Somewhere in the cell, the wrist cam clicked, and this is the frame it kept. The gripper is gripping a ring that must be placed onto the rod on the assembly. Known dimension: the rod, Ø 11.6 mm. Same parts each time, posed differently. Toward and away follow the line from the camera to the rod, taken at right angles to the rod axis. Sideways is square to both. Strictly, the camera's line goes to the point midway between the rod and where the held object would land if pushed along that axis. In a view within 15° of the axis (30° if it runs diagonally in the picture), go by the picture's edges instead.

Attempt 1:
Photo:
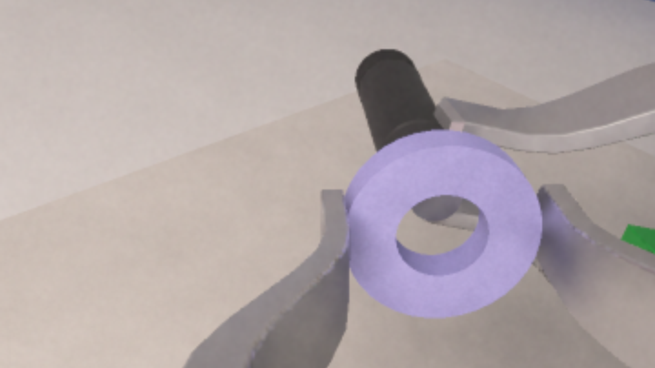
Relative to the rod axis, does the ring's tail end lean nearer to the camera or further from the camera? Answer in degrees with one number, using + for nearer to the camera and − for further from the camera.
0
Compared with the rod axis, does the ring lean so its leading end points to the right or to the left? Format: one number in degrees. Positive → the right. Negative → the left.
0
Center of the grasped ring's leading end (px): (434, 216)
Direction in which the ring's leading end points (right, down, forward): [0.01, -0.41, 0.91]

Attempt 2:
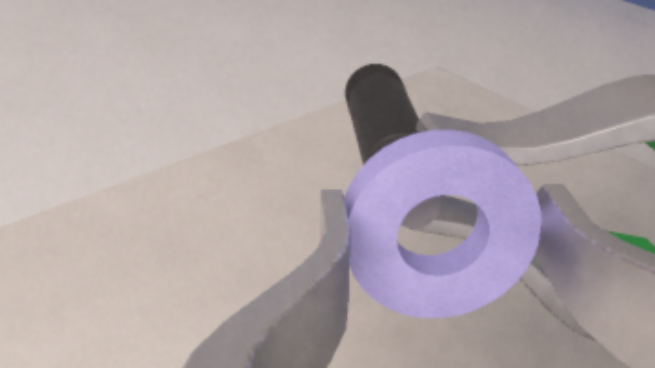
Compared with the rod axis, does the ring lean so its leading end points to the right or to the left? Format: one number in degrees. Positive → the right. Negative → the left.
-3
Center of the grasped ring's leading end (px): (433, 216)
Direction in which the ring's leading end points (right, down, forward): [-0.03, -0.40, 0.91]

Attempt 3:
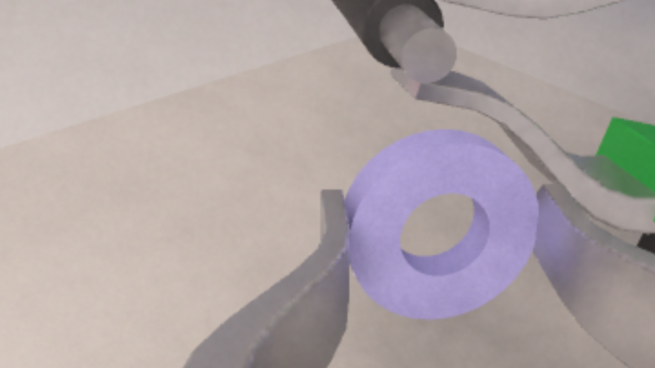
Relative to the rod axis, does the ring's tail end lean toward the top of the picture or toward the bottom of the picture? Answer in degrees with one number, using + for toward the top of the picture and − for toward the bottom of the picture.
1
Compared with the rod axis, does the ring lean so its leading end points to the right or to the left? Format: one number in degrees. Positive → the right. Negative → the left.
-4
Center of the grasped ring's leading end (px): (431, 217)
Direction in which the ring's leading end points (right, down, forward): [-0.14, -0.38, 0.92]
